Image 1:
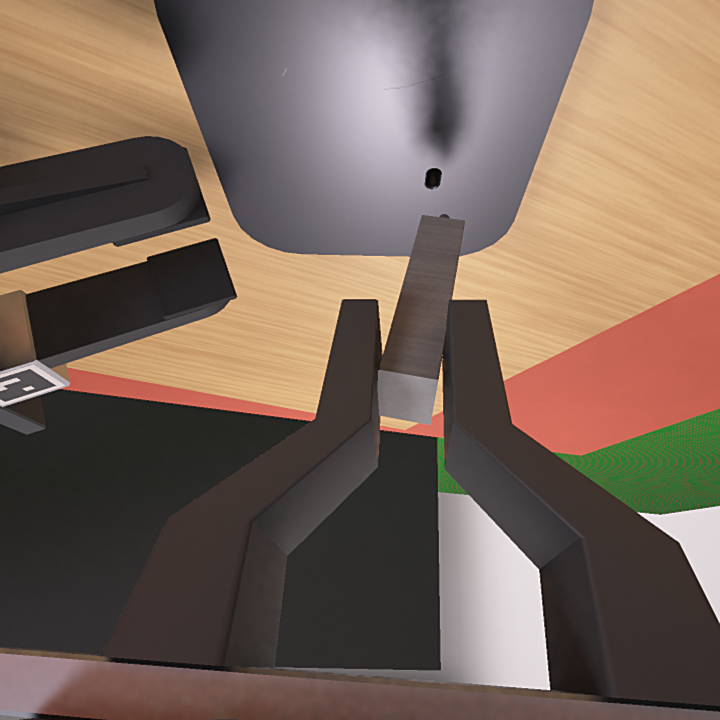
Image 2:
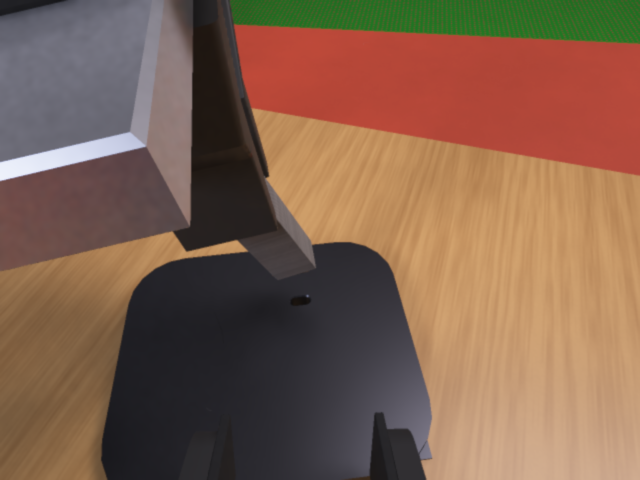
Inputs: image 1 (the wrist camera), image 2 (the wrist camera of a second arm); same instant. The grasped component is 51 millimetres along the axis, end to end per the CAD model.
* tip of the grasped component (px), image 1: (443, 224)
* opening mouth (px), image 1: (433, 178)
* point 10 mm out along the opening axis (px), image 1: (433, 212)
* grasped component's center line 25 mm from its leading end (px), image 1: (428, 294)
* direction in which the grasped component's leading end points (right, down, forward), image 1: [0.23, -0.71, 0.67]
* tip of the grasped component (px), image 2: (302, 269)
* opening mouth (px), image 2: (300, 300)
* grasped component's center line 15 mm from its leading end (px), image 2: (282, 246)
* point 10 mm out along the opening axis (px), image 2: (298, 280)
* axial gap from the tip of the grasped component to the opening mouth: 12.1 mm
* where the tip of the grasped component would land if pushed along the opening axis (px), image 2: (304, 293)
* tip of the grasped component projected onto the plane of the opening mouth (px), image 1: (442, 183)
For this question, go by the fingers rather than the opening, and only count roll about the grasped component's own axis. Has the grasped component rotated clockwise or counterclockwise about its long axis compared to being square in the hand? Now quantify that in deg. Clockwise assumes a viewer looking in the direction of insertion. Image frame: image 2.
4° clockwise
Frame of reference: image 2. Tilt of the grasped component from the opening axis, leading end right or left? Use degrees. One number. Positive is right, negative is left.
18
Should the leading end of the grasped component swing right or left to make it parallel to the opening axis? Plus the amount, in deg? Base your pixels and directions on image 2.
18° left
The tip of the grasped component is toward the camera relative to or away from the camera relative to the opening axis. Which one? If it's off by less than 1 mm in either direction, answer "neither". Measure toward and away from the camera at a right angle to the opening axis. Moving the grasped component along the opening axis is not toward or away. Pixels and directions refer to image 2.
away
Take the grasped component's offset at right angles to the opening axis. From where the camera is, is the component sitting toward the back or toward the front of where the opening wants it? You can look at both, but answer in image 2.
back
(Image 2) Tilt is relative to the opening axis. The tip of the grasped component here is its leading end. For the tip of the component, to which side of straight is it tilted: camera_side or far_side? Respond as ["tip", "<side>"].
["tip", "far_side"]
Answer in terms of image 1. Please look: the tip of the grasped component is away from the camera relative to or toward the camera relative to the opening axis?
away
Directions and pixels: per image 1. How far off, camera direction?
1.8 mm too far from the camera.
